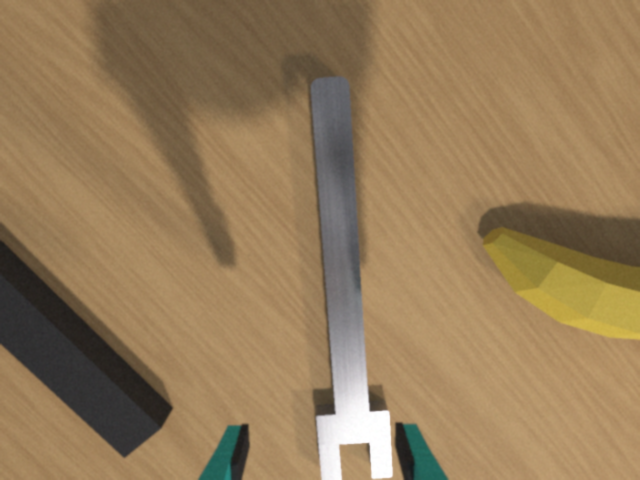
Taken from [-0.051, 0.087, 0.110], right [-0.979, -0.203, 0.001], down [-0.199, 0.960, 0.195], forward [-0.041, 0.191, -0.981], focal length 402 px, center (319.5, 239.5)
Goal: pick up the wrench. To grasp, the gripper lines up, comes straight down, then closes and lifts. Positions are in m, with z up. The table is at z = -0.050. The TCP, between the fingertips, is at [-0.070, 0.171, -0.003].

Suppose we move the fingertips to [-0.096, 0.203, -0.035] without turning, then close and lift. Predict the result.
The fingers miss it, and close on air.
